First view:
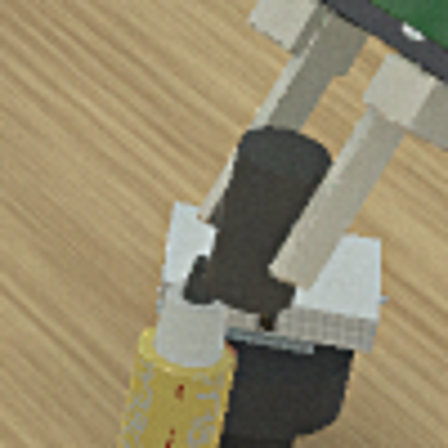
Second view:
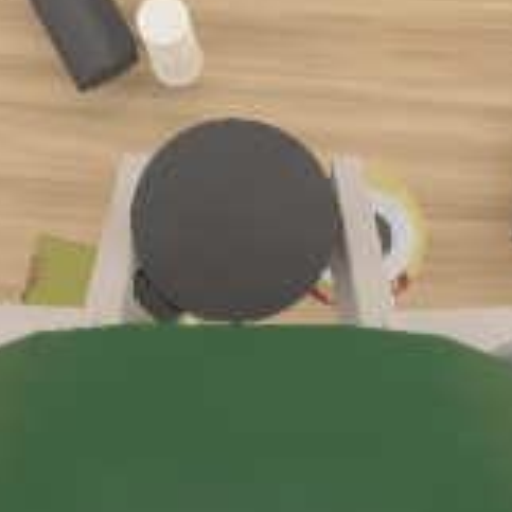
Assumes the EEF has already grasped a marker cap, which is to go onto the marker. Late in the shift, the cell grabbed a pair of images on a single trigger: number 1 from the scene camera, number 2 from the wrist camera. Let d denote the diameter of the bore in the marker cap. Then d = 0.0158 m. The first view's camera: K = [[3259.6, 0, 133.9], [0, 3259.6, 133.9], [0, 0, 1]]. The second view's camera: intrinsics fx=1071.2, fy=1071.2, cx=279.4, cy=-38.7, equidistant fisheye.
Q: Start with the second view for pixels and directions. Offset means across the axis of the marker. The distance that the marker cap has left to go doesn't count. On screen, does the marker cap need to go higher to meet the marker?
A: No
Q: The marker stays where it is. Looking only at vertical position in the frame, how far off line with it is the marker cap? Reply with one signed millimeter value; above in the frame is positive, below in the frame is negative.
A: +1.7 mm
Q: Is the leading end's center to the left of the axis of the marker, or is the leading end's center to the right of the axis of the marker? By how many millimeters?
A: left, 15.2 mm
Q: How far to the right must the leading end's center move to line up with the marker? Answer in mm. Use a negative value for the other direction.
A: 15.2
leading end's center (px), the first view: (248, 289)
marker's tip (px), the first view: (205, 261)
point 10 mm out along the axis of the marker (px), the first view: (213, 219)
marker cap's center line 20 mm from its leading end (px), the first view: (270, 207)
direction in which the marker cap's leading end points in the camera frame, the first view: [-0.20, 0.85, 0.49]
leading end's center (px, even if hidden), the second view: (250, 224)
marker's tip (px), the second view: (373, 237)
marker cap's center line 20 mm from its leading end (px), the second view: (241, 222)
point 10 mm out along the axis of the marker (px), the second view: (383, 237)
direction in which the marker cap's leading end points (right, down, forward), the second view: [0.02, 0.25, 0.97]
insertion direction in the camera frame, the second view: [-0.04, 0.26, 0.97]
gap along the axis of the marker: 2.3 mm
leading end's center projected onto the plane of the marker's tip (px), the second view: (250, 224)
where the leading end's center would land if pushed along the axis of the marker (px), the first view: (246, 298)
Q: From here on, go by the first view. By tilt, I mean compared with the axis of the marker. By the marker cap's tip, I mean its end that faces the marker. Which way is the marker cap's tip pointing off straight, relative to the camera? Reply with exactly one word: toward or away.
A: away
